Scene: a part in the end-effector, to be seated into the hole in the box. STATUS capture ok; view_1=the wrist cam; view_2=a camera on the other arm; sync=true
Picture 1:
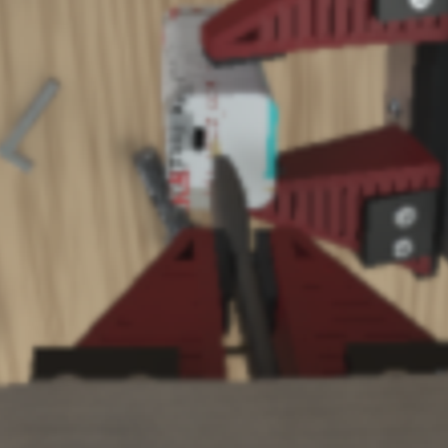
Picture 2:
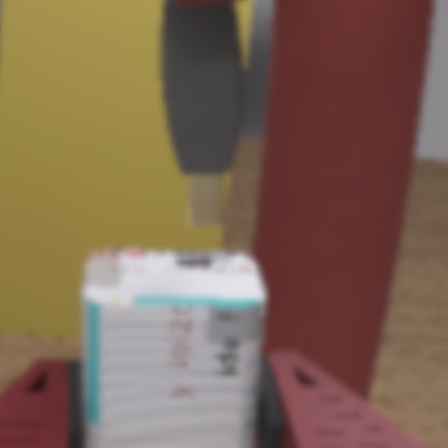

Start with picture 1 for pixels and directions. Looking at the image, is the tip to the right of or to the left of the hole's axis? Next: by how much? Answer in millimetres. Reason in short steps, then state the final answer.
Tip at x=214, y=148, hole at x=199, y=139
Gap along the axis ≈ 6.4 mm
Pushed straight in, it lands at x=211, y=132
Its miss has a component of 13.8 px to the right
Scale that way ≈ 5.53 px/mm
Offset = 13.8 / 5.53 = 2.5 mm
=> right, 2.5 mm

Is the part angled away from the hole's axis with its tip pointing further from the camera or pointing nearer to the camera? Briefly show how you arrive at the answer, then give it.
If it were straight, the part would be seen about 27° from end-on
It's seen about 32° from end-on
Its back end leans 32 - 27 = 5° further from the camera, so its tip points nearer to the camera
=> nearer
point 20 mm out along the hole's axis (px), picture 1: x=207, y=194
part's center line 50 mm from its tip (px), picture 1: x=256, y=343
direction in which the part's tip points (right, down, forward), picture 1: [-0.08, -0.53, 0.85]
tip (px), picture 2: x=206, y=224
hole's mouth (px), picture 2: x=194, y=263
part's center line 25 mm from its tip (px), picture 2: x=200, y=38
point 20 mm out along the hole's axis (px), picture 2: x=199, y=120
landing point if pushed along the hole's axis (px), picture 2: x=204, y=269
